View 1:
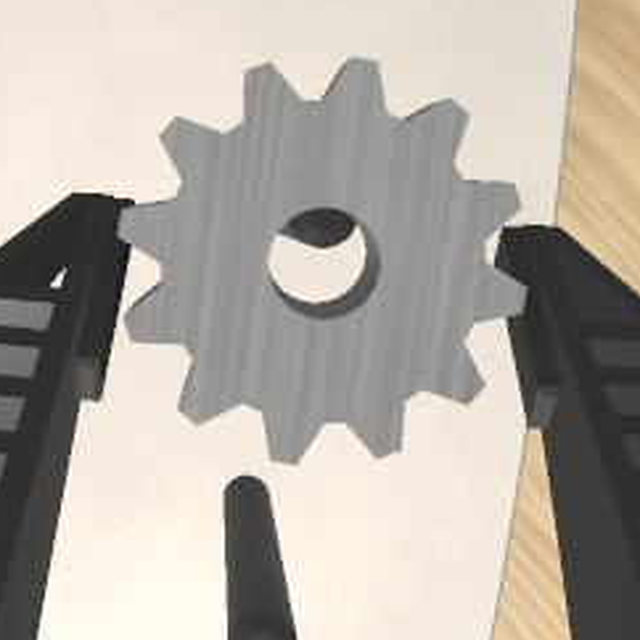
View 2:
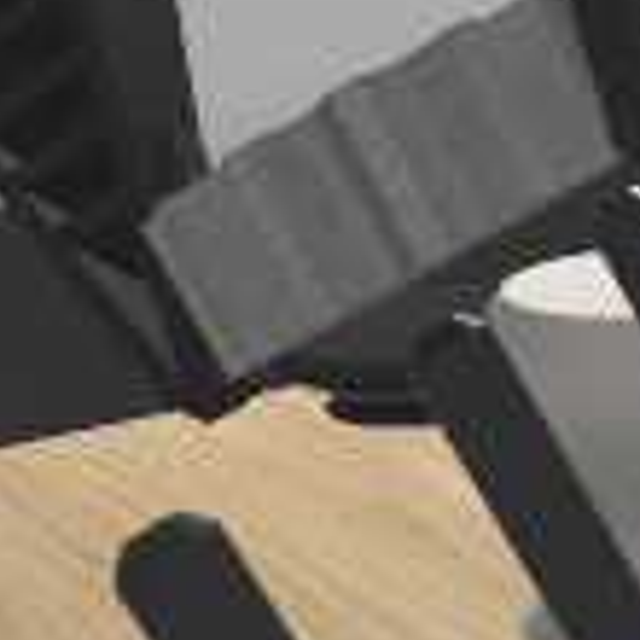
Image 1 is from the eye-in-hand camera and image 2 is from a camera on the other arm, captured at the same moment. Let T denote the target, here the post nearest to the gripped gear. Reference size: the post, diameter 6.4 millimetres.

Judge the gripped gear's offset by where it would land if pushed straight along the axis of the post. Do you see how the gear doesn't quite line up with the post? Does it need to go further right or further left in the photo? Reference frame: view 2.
It needs to go further left.
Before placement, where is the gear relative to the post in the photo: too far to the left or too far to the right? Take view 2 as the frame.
It's too far to the right.
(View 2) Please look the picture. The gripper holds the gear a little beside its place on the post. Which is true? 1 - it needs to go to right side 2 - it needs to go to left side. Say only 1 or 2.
2
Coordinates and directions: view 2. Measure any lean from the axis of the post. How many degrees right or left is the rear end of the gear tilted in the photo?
2° right.
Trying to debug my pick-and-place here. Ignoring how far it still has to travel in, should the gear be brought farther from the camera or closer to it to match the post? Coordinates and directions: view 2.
Closer
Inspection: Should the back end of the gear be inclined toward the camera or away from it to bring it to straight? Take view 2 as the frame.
The back end should be inclined 2° toward the camera.
